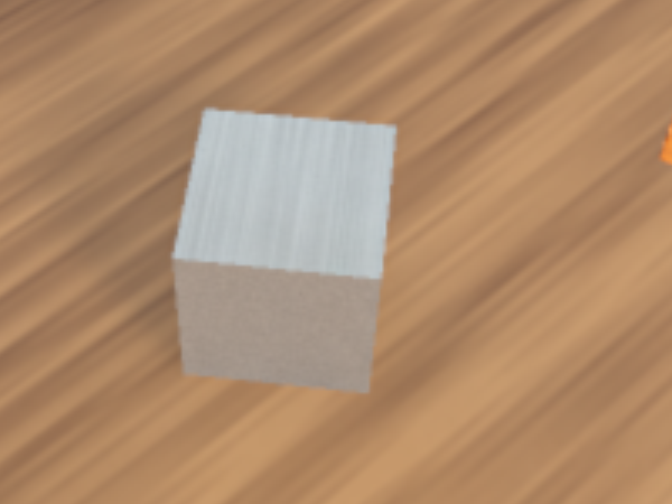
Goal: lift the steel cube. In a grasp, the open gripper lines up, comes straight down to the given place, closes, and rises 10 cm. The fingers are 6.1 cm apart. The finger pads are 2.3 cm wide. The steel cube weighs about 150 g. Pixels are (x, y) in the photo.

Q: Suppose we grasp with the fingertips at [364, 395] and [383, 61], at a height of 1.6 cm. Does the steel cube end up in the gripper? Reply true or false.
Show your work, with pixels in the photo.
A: Way in: clear.
The fingers overlap it by 1.1 cm from their tips.
Width at the pads: 2.7 cm
Once gripped, the pads press on it head-on.
Weight: about 150 g
Center of mass: [287, 252], 0.9 cm horizontally from the middle of where it's gripped
The pads can hold that.
Answer: true
